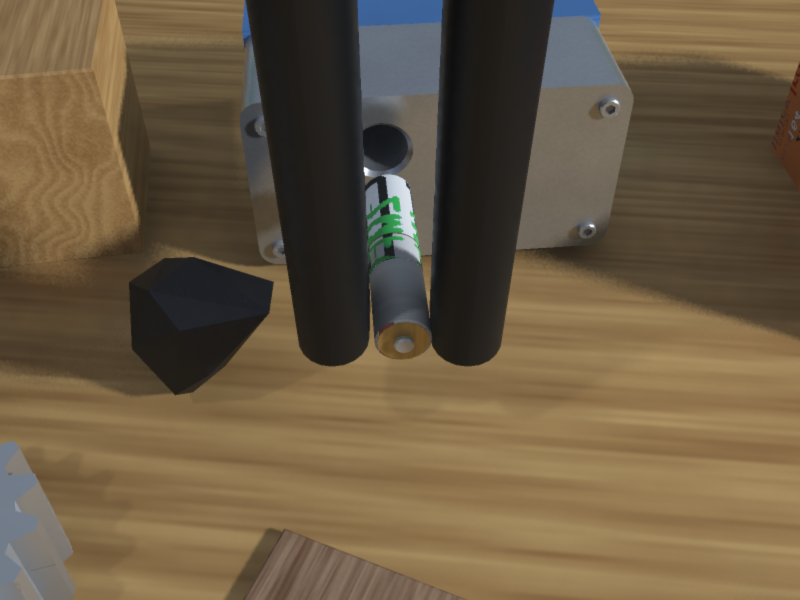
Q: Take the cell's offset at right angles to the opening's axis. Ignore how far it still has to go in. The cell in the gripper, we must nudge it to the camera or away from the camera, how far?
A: To the camera, 0.8 mm.

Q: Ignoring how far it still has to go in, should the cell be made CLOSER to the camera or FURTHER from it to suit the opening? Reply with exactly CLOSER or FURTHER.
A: CLOSER
